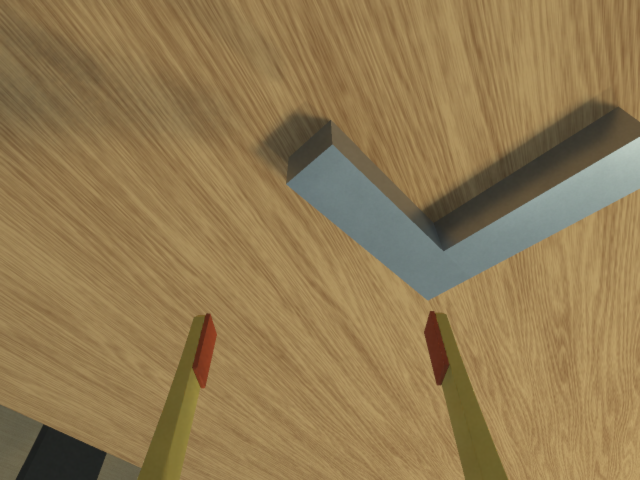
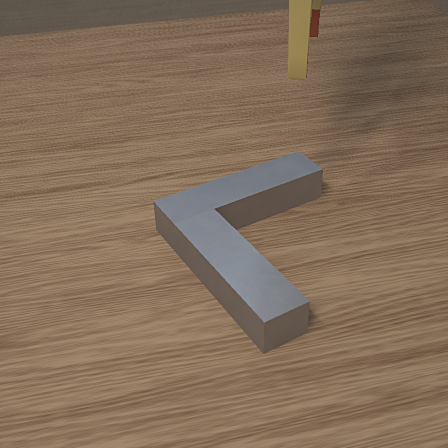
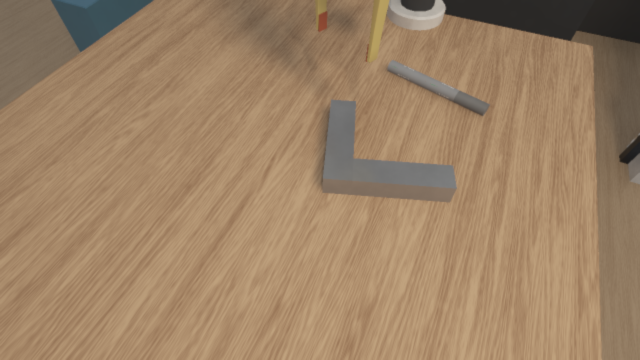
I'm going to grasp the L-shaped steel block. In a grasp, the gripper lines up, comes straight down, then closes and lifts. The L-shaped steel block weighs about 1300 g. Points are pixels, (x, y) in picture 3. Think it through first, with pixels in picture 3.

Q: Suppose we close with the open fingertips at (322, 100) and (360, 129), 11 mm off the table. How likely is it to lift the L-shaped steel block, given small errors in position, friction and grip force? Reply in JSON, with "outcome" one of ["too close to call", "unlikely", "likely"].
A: Way in: clear.
The fingers overlap it by 14 mm from their tips.
They meet a corner or a slope.
That's too steep for friction to hold.
Answer: {"outcome": "unlikely"}
